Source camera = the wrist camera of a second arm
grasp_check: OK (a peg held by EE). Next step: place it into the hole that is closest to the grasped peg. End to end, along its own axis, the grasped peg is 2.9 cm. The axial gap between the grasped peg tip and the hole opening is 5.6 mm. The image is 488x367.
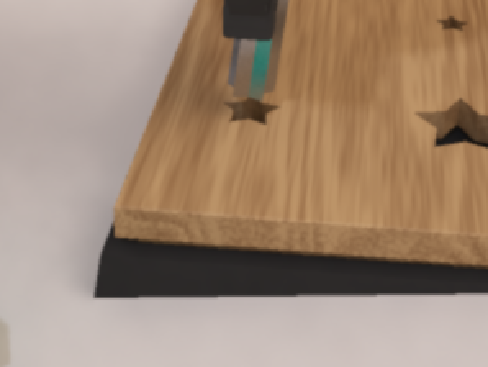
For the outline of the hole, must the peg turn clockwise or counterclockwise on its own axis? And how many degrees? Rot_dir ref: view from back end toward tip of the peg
0°
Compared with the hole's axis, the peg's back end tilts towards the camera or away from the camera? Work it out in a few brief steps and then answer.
If it were straight, the peg would be seen about 58° from end-on
It's seen about 64° from end-on
Its back end leans 64 - 58 = 6° away from the camera, so its tip points towards the camera
Answer: Away
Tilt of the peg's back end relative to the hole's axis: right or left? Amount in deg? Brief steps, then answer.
Tip at [250, 90]
10 mm back along its center line: [256, 44]
If it were straight, that would be at [251, 46]
The difference has a component of 5.7 px right
At about 5.12 px/mm, that's 5.7 / 5.12 = 1.1 mm
Its back end leans asin(1.1 / 10) = 6° that way, so its tip points left
Answer: Right, 6°
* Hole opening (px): [250, 109]
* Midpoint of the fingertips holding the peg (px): [254, 16]
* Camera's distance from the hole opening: 20.7 cm
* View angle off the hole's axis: 57°
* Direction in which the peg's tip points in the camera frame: [-0.17, 0.93, 0.34]
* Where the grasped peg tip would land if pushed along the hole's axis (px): [249, 113]
